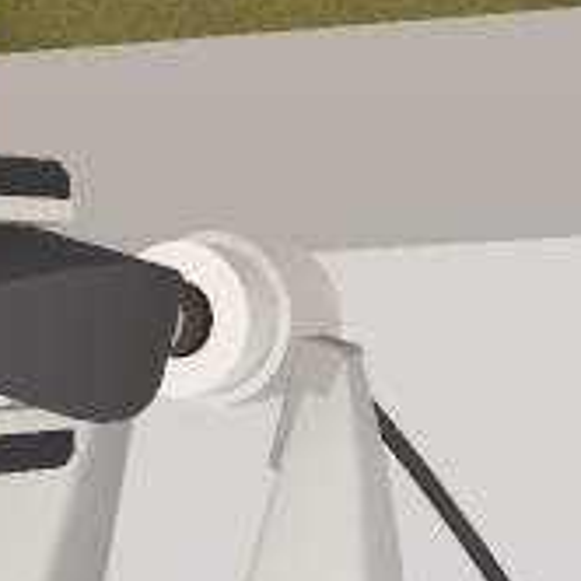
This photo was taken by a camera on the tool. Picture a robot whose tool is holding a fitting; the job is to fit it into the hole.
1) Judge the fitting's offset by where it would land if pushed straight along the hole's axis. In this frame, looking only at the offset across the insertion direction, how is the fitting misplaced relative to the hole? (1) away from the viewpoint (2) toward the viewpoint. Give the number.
2

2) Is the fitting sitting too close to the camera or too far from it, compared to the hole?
Too close

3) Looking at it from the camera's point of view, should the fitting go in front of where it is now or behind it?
behind
